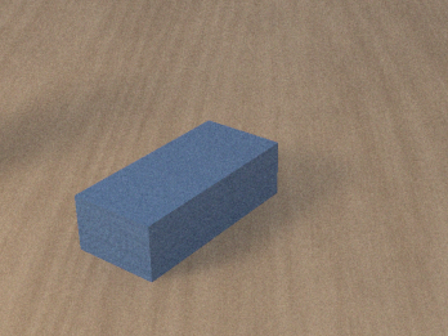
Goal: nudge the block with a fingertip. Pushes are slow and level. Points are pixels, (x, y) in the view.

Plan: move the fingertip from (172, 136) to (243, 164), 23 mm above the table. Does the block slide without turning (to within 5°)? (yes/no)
no

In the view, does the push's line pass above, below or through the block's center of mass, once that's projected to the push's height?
Above it

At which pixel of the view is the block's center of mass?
(182, 194)

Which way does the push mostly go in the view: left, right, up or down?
right
